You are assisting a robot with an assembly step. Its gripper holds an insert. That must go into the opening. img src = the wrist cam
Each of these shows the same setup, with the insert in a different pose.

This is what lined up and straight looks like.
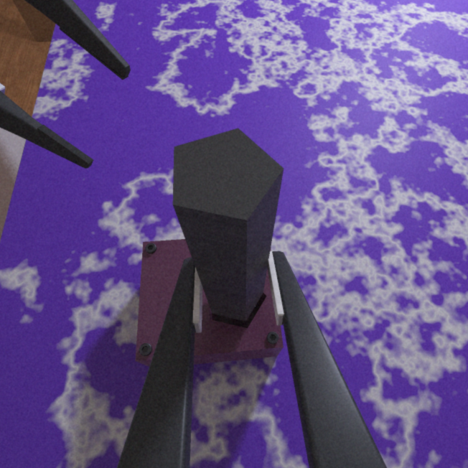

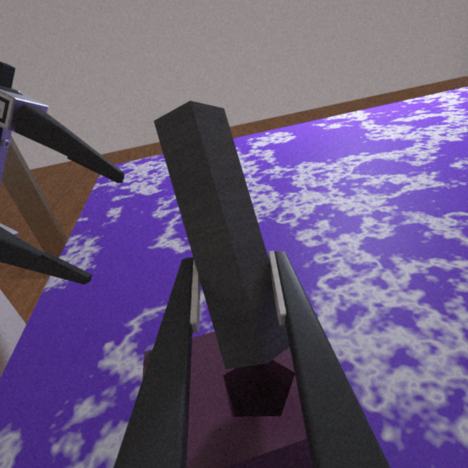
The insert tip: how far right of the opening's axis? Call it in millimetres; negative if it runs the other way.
3.3
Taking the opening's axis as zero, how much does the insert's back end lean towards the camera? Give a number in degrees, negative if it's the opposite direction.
-34
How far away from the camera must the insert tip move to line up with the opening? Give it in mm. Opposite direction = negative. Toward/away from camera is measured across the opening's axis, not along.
-0.3

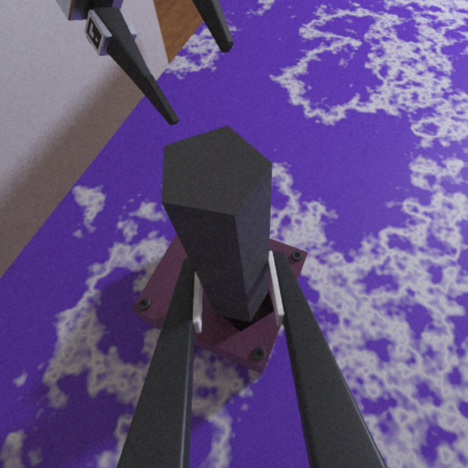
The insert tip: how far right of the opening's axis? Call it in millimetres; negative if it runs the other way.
-2.5
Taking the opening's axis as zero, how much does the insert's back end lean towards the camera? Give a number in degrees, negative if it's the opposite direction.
-1
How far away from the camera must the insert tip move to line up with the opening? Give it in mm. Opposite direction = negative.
-1.4

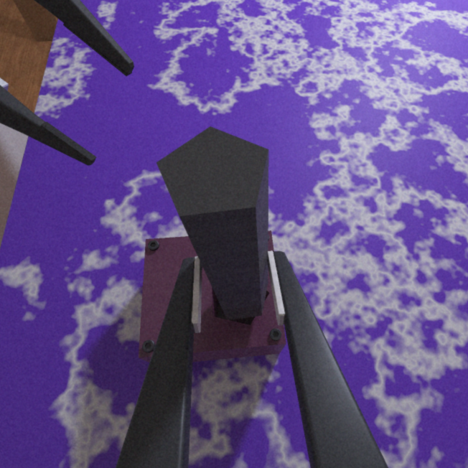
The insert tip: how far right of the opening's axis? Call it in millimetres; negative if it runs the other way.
2.5
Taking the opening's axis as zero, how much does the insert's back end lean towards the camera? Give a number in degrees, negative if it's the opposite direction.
-1
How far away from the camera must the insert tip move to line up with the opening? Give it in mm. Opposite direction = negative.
1.9

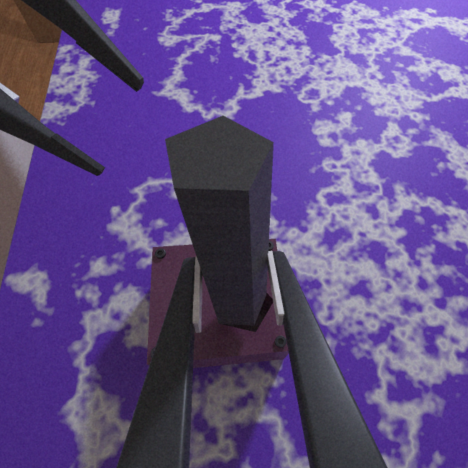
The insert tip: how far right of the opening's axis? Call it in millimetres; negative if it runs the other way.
-2.9
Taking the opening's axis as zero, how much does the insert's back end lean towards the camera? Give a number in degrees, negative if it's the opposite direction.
-6
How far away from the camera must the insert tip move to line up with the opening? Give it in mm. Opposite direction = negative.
2.8

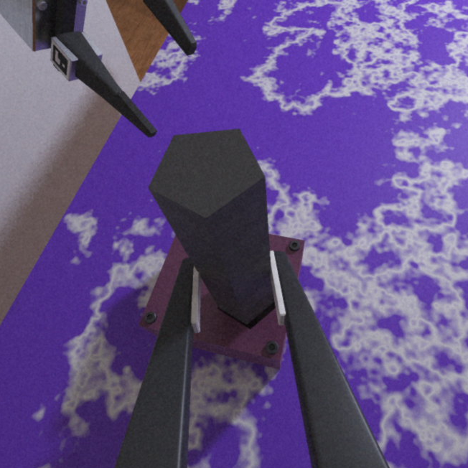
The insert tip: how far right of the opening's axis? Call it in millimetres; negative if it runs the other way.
-1.7
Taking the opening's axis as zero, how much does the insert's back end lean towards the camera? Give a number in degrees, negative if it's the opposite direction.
0
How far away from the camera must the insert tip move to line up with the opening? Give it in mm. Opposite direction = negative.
-0.5

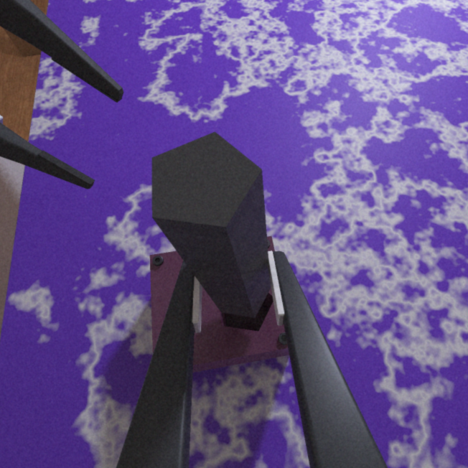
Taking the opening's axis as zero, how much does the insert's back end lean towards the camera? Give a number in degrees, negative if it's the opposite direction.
0
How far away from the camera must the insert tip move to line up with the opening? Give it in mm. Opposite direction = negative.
-2.9

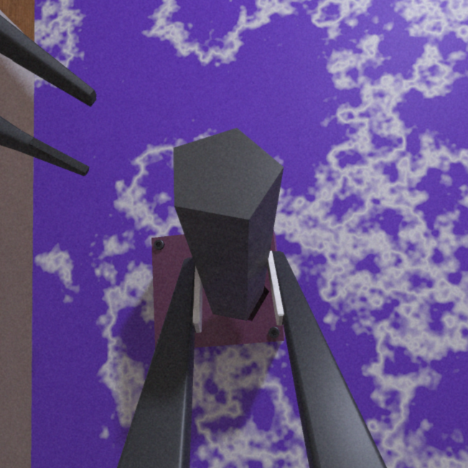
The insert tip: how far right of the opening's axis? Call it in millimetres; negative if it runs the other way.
0.2
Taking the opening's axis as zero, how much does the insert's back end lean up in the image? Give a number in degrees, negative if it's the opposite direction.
17
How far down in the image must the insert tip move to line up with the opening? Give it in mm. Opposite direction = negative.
-0.5
